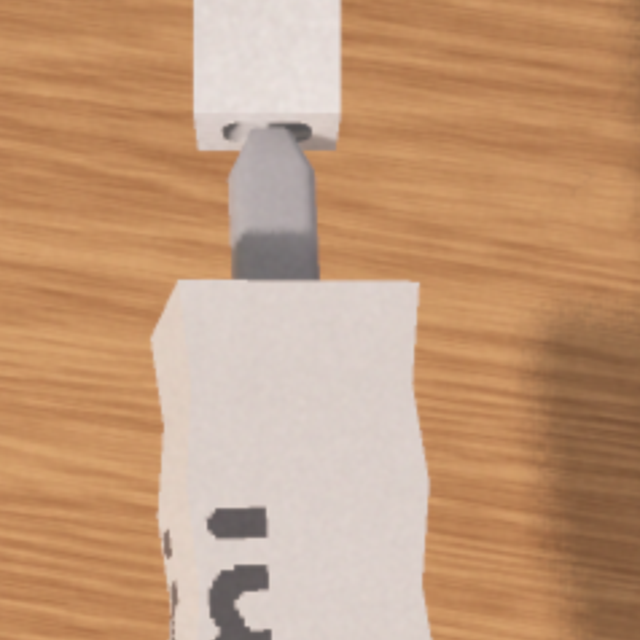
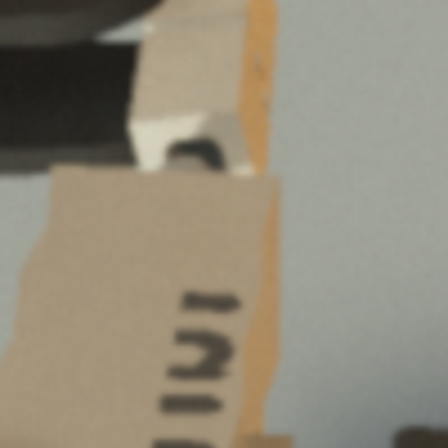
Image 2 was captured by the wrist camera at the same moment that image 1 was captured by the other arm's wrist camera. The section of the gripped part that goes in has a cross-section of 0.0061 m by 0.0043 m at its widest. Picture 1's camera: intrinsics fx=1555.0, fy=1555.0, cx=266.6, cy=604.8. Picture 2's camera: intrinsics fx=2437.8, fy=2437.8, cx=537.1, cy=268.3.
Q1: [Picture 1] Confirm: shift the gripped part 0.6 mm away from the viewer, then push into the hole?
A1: No. Tilt the gripped part's back end 2 degrees to the left and 2 degrees away from the viewer, pivoting on its tip. Roll it 11 degrees anticlockwise, as seen from its back end. Then make that move, and slide it straight in.
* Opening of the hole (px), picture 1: (267,132)
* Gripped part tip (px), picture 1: (269,133)
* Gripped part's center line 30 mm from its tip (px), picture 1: (287,544)
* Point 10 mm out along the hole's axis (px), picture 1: (267,269)
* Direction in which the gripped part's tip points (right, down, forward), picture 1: [-0.04, -1.00, 0.06]
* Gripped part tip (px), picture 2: (189,173)
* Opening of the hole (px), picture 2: (197,172)
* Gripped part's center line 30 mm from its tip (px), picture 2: (139,401)
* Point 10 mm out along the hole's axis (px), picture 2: (189,245)
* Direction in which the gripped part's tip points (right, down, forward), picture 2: [0.00, -0.55, 0.83]
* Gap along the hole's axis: 0.2 mm
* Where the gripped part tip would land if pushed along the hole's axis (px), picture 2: (189,171)
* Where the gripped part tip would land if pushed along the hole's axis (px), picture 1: (269,129)
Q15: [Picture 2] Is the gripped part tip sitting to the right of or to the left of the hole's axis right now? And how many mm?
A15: Left, 0.6 mm
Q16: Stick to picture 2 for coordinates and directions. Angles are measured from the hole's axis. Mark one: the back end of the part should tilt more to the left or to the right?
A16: right
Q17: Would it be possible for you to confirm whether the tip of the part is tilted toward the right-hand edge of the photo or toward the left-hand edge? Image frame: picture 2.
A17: It is tilted toward the right-hand edge.
